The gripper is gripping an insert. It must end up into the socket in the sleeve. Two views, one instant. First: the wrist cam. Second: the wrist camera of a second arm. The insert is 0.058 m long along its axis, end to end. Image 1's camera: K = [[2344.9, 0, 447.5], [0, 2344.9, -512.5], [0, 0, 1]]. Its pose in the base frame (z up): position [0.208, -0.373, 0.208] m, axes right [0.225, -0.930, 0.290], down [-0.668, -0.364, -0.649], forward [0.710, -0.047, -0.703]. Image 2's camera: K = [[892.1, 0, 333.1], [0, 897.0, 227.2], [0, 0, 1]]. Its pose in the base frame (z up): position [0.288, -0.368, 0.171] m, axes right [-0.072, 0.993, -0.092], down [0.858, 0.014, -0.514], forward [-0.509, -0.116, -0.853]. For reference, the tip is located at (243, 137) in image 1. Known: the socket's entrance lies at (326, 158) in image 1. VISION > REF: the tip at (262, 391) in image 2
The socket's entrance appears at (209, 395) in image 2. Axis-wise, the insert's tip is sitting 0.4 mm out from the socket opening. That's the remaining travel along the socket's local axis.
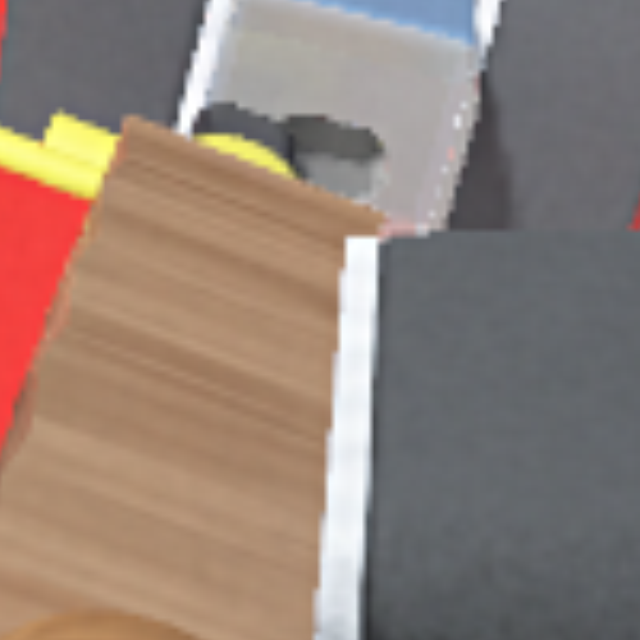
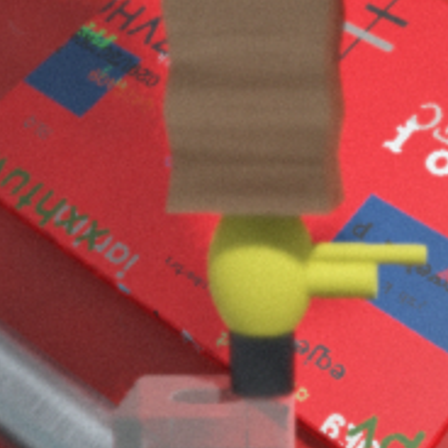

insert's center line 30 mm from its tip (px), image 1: (171, 468)
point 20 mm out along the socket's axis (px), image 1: (300, 368)
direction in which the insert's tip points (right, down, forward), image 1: [0.00, -0.11, 0.99]
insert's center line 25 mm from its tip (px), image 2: (259, 56)
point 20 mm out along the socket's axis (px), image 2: (204, 131)
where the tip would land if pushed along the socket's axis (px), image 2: (262, 395)
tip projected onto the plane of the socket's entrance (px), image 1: (243, 134)

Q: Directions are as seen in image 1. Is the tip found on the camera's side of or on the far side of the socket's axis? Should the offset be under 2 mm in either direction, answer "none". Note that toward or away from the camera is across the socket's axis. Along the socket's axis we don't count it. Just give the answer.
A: none

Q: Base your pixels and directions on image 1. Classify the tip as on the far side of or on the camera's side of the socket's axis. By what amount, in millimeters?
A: camera's side, 0.5 mm

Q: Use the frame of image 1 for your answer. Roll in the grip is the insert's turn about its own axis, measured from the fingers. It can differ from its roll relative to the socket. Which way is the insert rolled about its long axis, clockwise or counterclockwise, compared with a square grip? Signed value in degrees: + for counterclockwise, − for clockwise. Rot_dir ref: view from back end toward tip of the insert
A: -23

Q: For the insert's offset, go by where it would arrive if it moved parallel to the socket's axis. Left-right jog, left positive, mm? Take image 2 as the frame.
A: 4.1 mm

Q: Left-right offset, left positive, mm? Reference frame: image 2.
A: -4.1 mm
